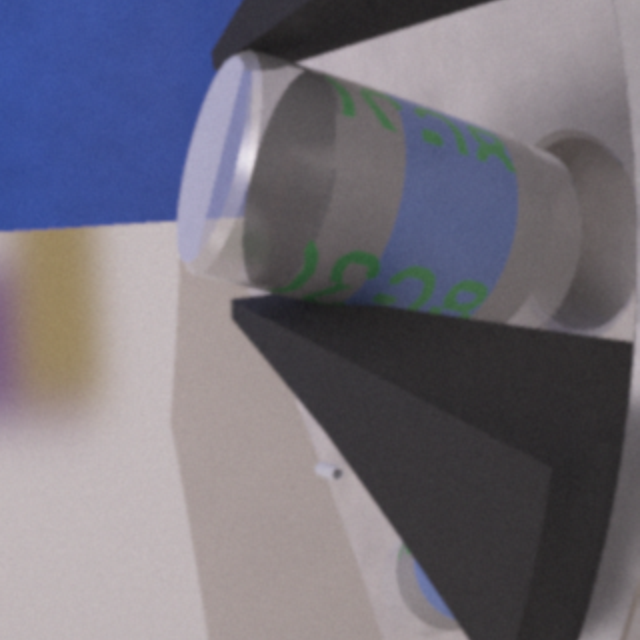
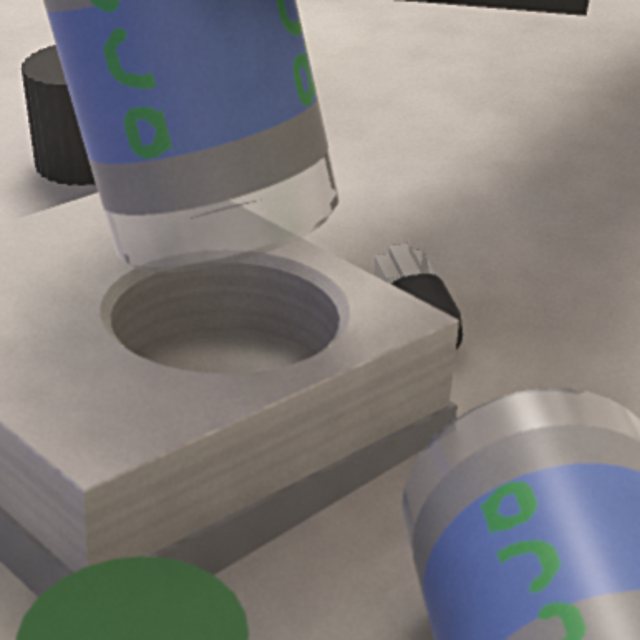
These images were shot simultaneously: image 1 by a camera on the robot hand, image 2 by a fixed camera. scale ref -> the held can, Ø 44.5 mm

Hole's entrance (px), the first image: (569, 235)
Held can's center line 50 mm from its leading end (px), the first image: (345, 195)
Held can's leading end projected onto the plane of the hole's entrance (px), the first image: (569, 240)
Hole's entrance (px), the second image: (225, 307)
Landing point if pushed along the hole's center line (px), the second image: (228, 309)
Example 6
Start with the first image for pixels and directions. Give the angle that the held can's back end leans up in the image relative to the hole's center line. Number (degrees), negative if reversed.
17.8
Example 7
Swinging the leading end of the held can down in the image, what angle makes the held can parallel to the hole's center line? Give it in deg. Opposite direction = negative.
-17.8
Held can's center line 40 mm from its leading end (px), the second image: (177, 28)
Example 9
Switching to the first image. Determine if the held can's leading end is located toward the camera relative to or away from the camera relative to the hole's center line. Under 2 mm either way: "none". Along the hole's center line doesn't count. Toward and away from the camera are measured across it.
none
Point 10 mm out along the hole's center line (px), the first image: (542, 239)
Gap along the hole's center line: 17.0 mm
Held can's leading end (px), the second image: (229, 233)
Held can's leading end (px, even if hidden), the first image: (521, 248)
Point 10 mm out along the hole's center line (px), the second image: (225, 263)
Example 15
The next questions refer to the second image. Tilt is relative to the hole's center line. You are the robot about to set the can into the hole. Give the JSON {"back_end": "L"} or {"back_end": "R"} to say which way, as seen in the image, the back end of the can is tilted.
{"back_end": "L"}
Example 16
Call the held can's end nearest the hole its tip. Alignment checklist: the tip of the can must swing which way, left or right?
left
